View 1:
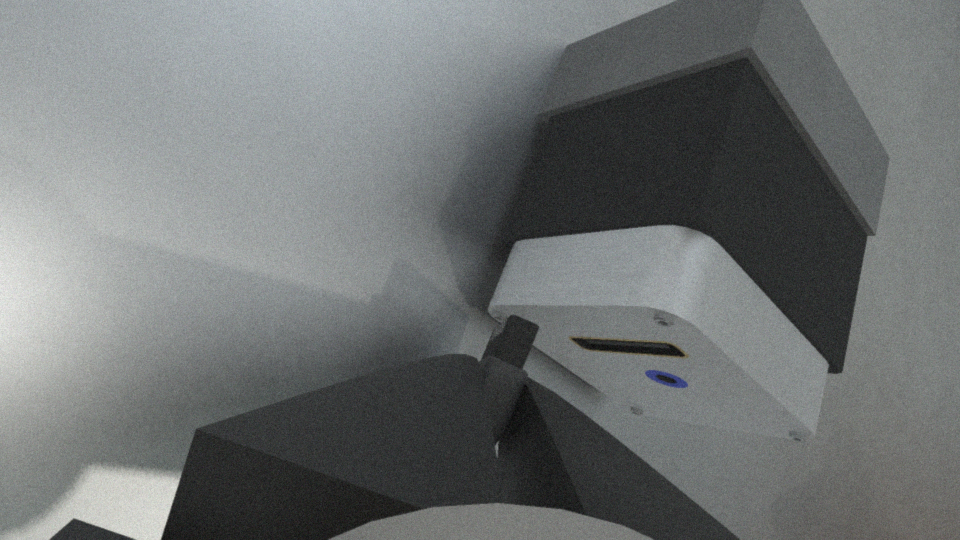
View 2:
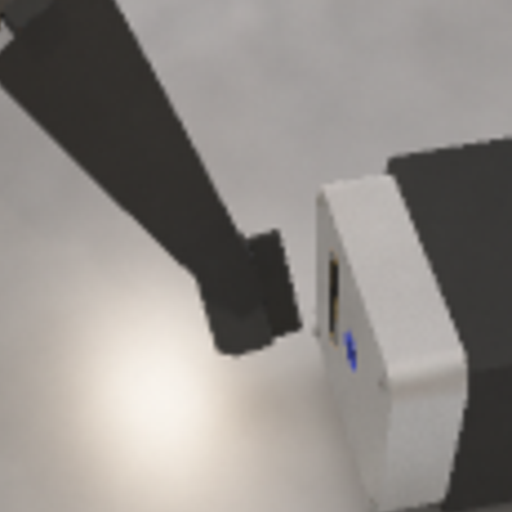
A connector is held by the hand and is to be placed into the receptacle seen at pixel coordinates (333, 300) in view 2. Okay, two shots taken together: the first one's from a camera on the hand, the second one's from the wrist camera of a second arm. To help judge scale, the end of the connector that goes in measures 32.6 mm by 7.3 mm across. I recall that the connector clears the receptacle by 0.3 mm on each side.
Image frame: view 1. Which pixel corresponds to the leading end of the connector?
(514, 328)
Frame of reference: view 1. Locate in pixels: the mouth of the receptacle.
(624, 346)
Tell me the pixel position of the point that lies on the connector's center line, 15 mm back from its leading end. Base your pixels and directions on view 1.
(492, 383)
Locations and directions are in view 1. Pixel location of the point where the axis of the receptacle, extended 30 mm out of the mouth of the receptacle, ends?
(589, 457)
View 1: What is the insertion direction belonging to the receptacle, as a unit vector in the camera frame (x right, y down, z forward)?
[0.36, -0.87, 0.34]
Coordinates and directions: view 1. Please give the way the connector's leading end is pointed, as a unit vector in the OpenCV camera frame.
[0.39, -0.89, 0.24]
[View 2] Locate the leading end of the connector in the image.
(290, 280)
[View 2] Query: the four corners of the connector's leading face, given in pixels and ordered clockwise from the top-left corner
(276, 227), (280, 230), (304, 331), (300, 326)
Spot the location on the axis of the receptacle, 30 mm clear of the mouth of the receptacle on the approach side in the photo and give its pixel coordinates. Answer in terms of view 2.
(238, 317)
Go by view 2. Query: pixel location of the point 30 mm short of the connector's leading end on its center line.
(203, 306)
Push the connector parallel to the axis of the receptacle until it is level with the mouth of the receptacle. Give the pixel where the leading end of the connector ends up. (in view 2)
(313, 276)
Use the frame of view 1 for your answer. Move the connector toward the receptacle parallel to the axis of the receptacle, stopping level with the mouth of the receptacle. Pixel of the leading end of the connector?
(525, 300)
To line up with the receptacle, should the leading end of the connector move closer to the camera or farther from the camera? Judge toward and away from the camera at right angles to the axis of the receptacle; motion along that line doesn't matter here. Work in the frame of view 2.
closer
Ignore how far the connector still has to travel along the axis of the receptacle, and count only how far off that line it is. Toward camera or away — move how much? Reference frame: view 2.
27.9 mm toward the camera.
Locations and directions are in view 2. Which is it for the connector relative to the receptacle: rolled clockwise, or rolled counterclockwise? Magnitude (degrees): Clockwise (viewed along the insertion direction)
counterclockwise, 33 degrees
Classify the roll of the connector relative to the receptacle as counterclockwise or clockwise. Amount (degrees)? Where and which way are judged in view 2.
counterclockwise, 33 degrees
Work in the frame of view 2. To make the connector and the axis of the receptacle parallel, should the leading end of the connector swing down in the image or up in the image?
down
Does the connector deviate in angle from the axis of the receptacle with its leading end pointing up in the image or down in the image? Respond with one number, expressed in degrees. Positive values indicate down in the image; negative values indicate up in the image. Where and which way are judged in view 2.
-6
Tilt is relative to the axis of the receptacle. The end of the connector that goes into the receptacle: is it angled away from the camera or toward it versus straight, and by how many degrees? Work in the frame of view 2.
Toward the camera, 2°
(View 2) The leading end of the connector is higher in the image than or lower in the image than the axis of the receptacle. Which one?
higher
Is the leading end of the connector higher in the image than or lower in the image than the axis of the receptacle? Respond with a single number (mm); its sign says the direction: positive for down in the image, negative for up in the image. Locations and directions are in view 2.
-8.2
